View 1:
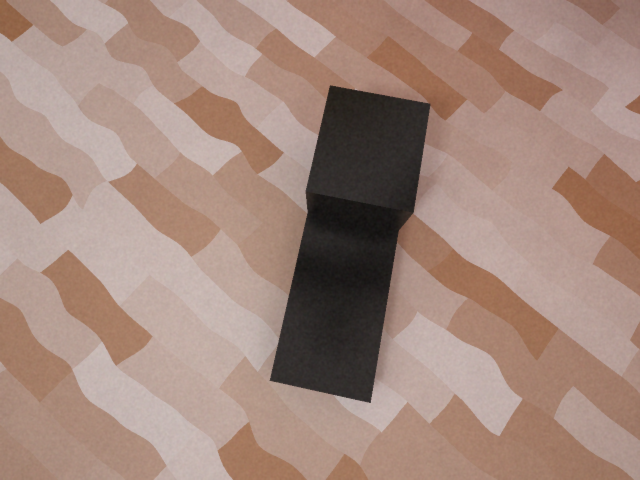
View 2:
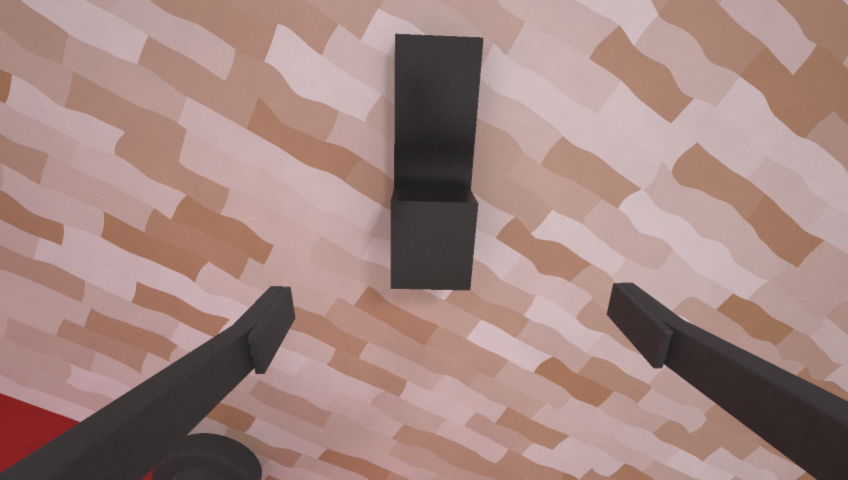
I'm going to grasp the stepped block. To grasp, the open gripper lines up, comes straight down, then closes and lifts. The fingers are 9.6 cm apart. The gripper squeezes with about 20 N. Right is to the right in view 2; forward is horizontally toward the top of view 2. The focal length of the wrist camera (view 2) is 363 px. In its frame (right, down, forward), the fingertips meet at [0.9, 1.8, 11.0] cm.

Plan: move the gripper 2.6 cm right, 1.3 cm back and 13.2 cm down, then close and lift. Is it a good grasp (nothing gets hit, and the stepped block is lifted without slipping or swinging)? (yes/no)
no

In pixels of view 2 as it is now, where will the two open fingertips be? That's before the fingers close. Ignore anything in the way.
[399, 213] and [545, 212]

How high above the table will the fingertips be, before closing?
1.5 cm

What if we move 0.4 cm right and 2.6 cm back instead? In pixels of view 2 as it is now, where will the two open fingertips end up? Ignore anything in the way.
[317, 370] and [607, 366]

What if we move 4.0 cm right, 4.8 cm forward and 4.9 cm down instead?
[422, 125] and [671, 124]

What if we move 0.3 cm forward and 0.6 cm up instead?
[286, 303] and [621, 299]

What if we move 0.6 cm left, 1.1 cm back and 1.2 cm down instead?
[292, 311] and [570, 307]
